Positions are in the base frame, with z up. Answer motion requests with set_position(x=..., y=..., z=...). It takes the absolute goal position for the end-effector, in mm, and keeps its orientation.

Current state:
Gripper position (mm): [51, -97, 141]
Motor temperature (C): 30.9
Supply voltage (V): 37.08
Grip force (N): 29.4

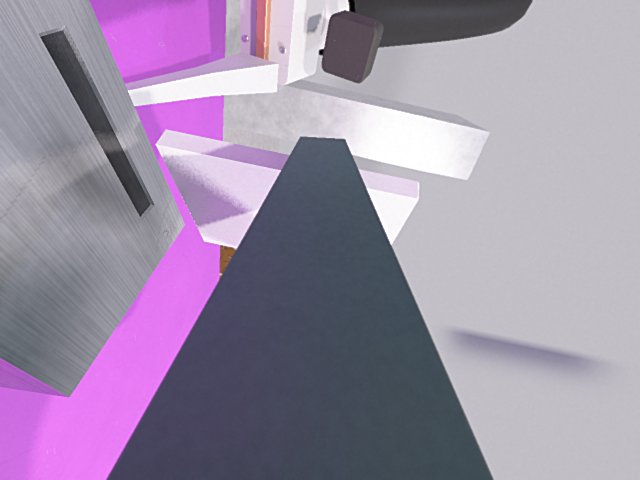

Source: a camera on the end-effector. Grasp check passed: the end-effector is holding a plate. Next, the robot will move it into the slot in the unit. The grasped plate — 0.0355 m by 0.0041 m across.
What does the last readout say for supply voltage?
37.08 V
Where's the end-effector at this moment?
[51, -97, 141]
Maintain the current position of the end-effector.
set_position(x=51, y=-97, z=141)
